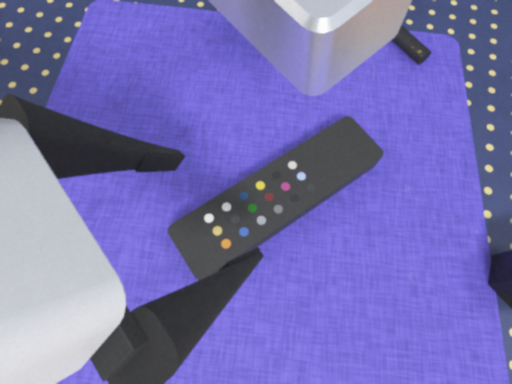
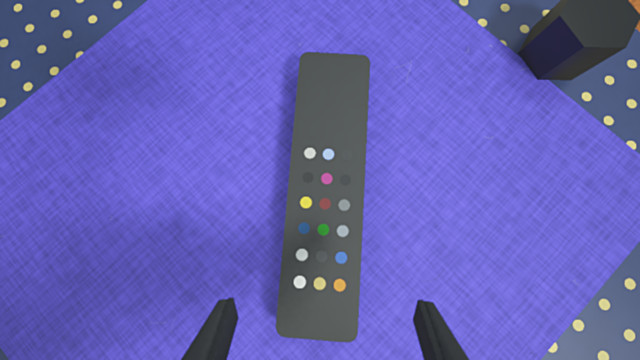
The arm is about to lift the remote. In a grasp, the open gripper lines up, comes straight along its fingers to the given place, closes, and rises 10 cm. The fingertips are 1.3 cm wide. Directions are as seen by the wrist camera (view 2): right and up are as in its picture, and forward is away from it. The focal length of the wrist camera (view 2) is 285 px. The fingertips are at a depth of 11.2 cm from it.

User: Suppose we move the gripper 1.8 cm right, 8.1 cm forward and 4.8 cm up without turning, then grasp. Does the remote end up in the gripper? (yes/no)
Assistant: no

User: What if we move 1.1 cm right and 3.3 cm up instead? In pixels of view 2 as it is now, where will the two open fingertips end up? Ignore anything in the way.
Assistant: (264, 222) and (442, 223)

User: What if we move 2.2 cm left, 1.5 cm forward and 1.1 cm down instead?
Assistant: (197, 316) and (353, 317)
